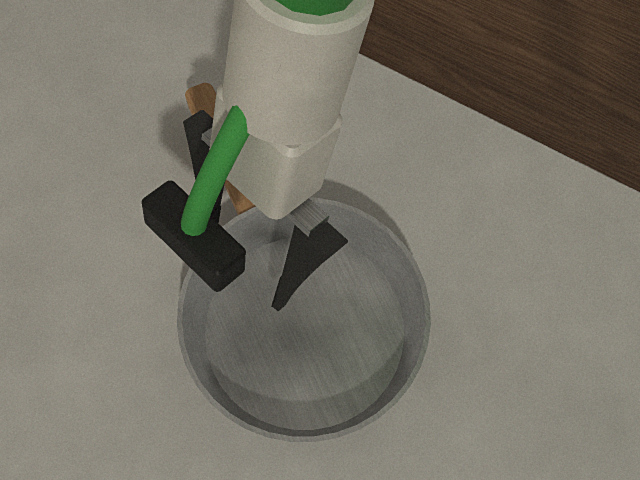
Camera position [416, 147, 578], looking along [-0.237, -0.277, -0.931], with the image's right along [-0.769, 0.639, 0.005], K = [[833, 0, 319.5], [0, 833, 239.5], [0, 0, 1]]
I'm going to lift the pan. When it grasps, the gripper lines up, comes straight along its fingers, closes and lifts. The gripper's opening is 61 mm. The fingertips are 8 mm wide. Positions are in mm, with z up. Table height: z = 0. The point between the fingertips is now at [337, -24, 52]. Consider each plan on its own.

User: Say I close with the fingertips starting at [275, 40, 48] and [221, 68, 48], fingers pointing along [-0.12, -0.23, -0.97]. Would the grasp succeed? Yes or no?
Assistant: No

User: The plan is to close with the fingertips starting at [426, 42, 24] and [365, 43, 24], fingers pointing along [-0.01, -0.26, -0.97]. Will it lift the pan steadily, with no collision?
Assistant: No.

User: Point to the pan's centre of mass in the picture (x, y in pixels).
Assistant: [300, 316]
